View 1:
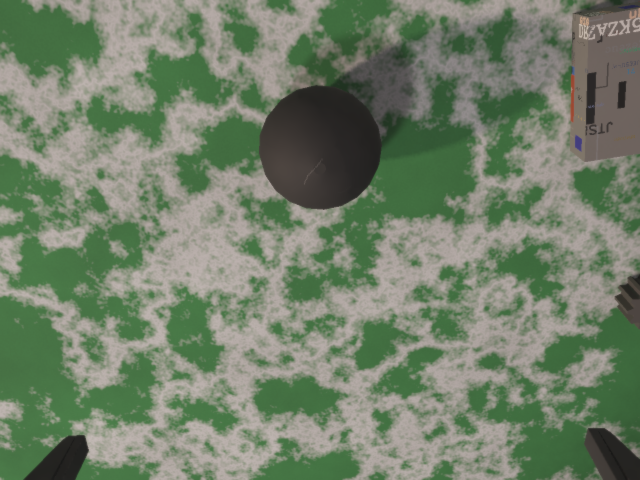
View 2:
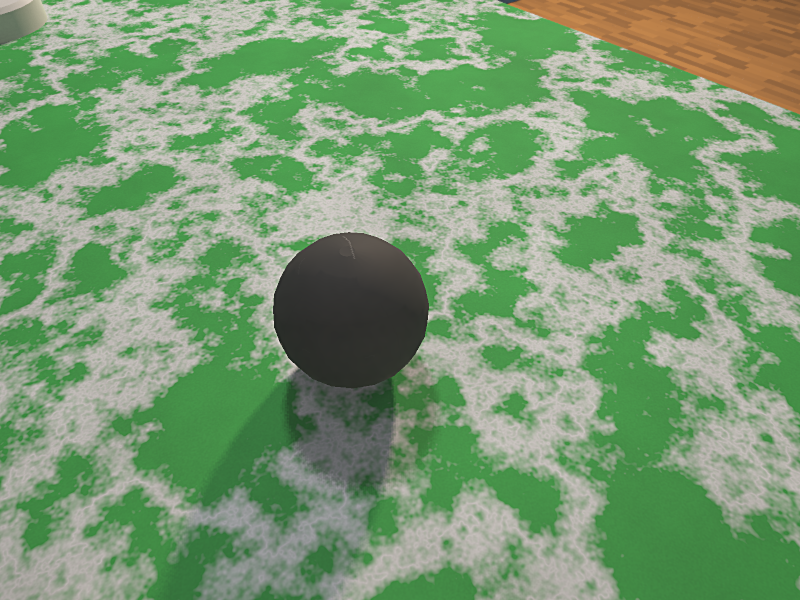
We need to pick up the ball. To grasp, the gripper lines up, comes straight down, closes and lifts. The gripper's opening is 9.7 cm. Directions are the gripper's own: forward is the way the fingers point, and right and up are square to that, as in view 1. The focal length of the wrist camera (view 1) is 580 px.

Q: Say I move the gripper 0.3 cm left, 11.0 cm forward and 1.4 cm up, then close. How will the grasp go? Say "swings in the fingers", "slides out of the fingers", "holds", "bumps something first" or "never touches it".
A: never touches it
